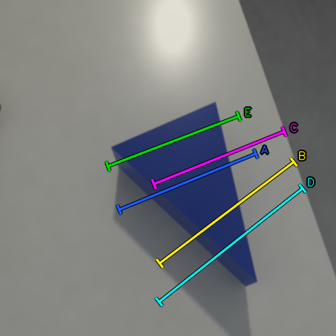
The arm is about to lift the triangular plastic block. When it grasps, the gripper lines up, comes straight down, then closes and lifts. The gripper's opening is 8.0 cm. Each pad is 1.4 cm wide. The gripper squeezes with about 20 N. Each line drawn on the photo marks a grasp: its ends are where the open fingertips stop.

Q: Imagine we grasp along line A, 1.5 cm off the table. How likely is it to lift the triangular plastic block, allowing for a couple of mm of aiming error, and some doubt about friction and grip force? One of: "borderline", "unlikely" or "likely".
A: likely
